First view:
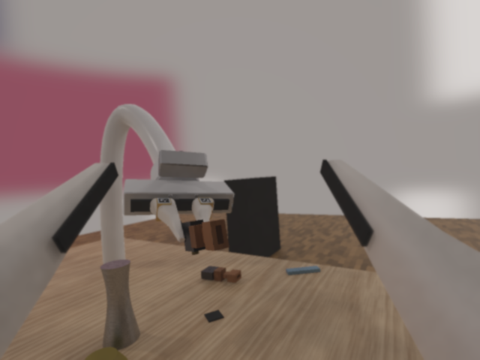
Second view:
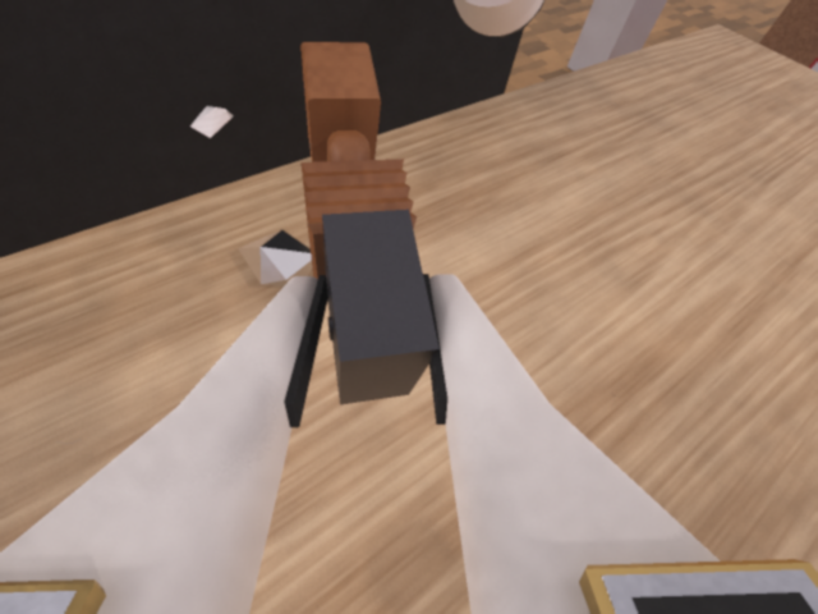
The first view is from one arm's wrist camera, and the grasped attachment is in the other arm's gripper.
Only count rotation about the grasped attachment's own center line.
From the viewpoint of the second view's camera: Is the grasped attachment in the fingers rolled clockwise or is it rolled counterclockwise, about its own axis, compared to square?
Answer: clockwise
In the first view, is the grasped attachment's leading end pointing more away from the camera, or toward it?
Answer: toward
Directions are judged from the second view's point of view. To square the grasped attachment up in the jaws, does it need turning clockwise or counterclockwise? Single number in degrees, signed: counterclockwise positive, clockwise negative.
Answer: 7
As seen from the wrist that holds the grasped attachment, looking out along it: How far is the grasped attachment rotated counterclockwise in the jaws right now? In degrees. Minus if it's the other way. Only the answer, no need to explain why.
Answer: -7
